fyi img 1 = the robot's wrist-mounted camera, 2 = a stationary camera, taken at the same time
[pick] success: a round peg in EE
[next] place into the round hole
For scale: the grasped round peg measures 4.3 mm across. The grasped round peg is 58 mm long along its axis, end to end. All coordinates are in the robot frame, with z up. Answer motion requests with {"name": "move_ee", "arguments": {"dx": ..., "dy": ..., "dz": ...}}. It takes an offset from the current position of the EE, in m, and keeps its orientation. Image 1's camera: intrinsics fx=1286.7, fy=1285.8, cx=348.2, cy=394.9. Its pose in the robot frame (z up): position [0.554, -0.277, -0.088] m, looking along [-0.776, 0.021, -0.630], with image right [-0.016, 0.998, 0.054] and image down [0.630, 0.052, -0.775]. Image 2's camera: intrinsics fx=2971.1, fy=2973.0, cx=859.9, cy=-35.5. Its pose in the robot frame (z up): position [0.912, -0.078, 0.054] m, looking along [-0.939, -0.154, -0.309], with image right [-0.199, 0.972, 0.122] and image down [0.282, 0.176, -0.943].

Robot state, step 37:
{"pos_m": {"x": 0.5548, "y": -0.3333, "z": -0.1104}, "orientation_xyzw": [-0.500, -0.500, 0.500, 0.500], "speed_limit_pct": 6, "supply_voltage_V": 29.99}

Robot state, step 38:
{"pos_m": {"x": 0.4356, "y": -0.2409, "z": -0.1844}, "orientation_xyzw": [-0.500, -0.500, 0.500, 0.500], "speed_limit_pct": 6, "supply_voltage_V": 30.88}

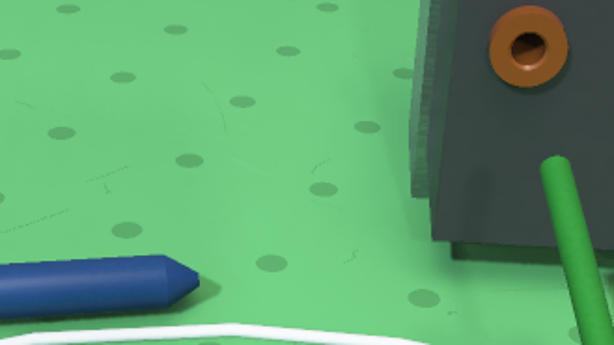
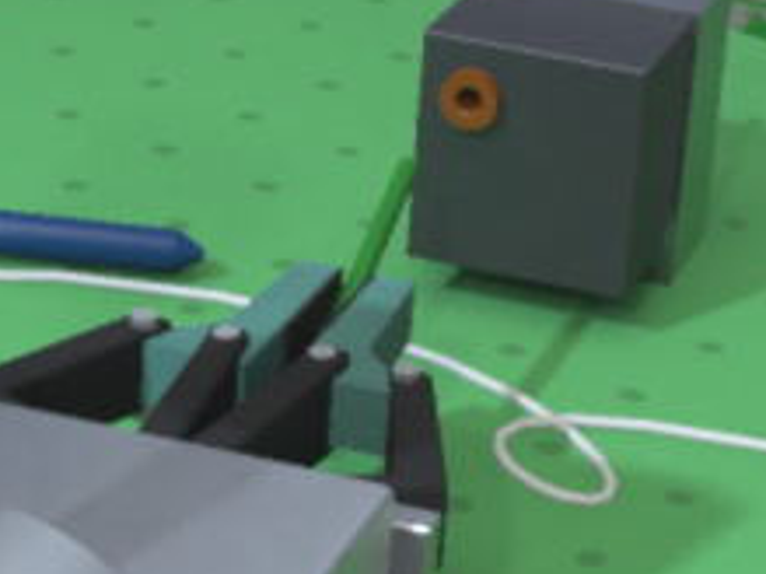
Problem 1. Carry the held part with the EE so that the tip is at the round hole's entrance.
{"name": "move_ee", "arguments": {"dx": -0.0366, "dy": -0.0004, "dz": 0.0008}}
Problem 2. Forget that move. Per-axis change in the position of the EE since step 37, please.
{"x": -0.1192, "y": 0.0924, "z": -0.0740}
